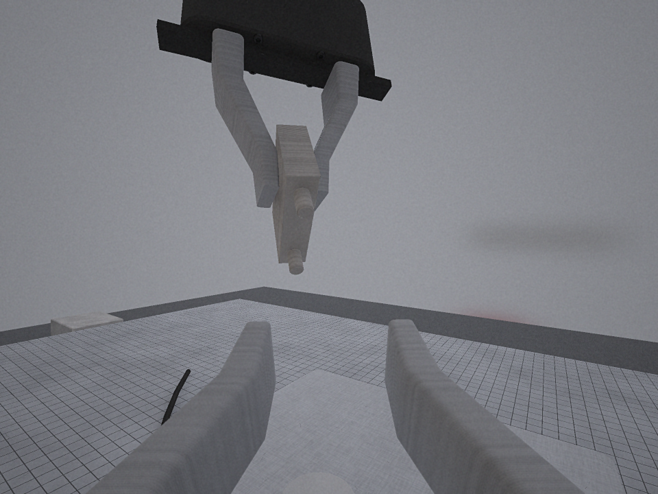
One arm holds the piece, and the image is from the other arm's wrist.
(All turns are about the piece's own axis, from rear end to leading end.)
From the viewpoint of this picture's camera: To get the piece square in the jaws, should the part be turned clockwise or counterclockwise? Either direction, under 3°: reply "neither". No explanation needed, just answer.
clockwise
